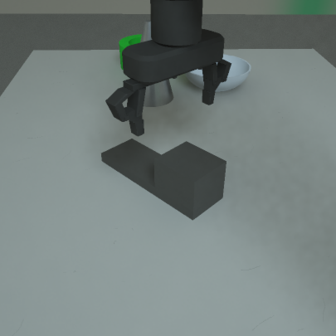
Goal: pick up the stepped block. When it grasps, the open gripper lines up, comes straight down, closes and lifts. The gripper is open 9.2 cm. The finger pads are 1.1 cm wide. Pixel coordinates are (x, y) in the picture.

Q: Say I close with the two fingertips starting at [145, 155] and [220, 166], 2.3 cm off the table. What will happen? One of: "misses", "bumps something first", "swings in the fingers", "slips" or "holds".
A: slips
